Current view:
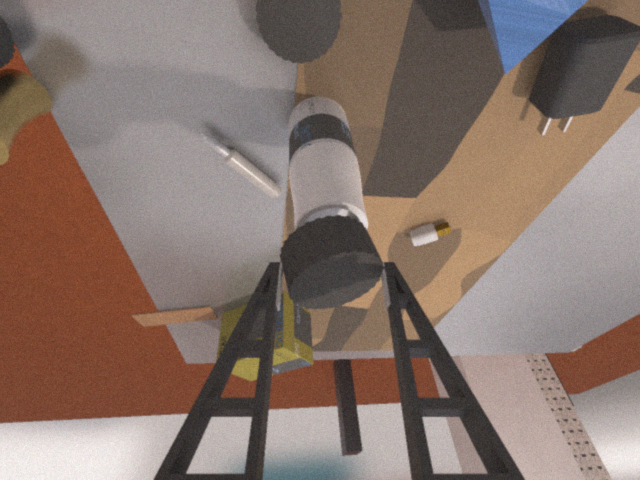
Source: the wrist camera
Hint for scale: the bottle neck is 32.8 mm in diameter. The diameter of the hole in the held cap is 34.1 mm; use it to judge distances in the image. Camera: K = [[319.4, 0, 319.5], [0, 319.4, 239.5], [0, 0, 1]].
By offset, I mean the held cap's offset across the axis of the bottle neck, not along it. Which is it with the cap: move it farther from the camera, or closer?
Move it farther from the camera, 3 mm.

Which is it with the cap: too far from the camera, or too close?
Too close to the camera, 3 mm.

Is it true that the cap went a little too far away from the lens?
No

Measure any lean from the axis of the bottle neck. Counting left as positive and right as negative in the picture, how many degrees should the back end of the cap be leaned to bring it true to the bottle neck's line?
11°

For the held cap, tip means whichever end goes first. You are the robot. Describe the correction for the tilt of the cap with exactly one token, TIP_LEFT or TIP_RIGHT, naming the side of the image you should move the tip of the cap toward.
TIP_RIGHT

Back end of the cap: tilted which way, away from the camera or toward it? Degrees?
Away from the camera, 2°

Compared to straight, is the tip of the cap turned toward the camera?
Yes

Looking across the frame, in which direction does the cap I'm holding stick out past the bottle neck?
To the left.

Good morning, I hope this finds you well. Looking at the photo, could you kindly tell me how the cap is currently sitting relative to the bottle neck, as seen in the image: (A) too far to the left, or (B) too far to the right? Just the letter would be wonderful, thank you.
A
